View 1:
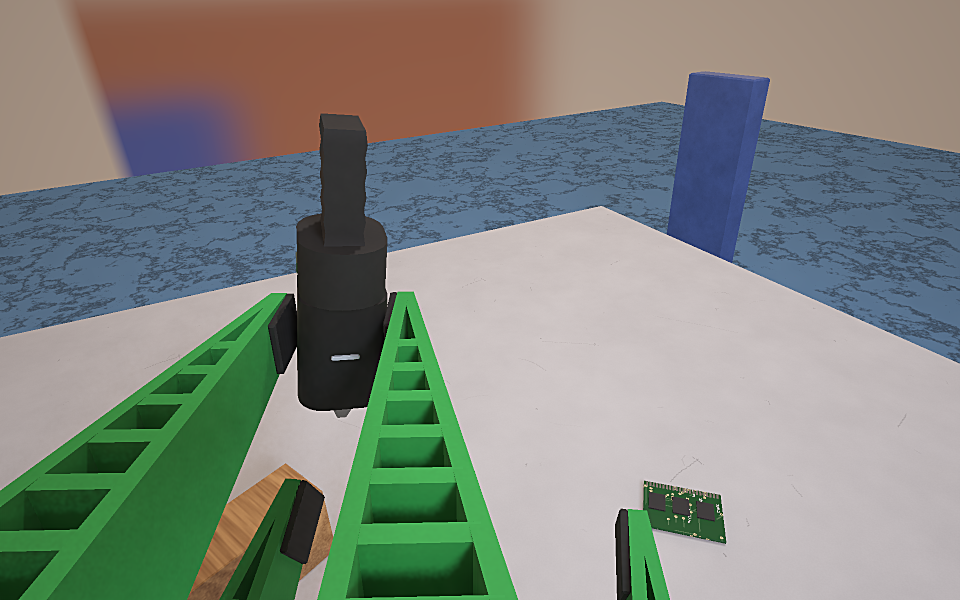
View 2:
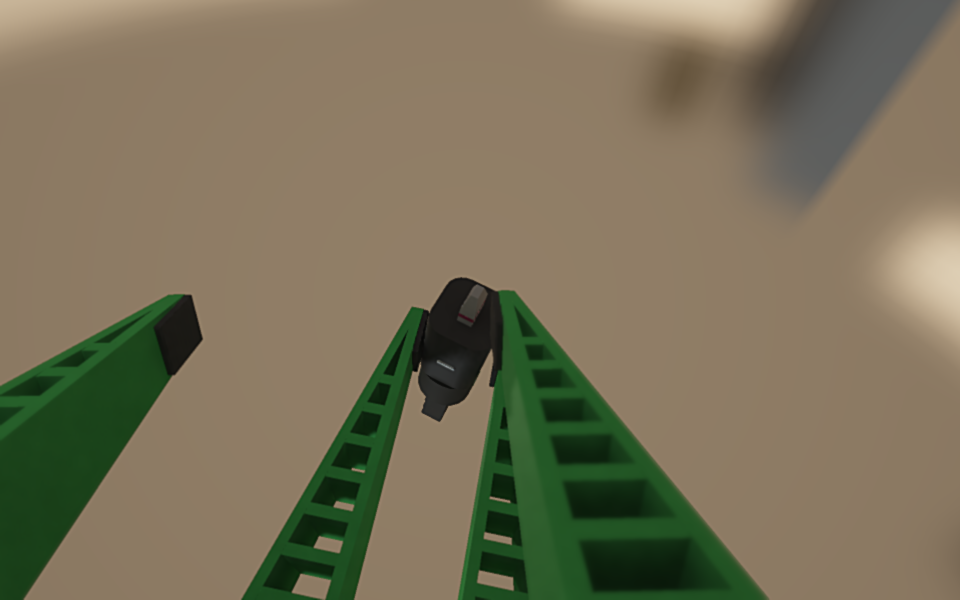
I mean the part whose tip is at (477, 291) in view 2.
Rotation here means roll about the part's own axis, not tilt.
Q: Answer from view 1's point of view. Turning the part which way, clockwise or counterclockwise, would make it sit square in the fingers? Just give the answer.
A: Clockwise

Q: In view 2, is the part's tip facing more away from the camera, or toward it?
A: Toward

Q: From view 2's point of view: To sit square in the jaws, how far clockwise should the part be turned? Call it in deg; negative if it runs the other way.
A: -14
